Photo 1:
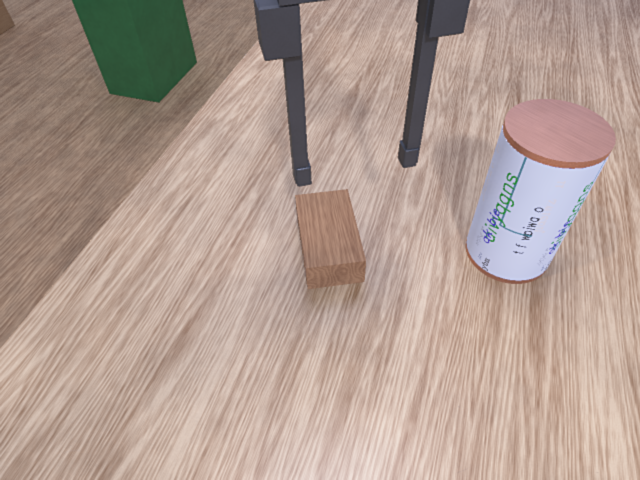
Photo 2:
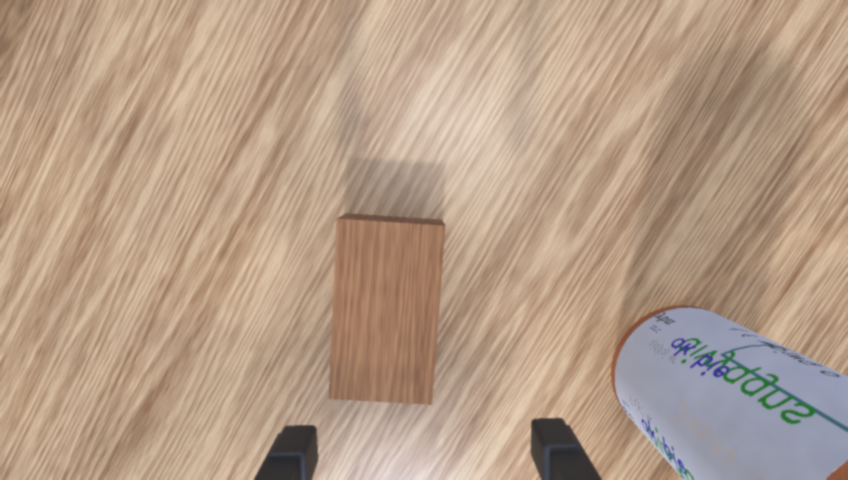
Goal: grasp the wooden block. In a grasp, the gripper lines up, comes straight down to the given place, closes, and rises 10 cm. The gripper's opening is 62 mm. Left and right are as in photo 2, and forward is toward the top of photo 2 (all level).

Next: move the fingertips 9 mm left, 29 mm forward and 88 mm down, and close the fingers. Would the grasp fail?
No

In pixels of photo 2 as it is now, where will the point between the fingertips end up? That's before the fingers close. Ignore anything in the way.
(401, 278)
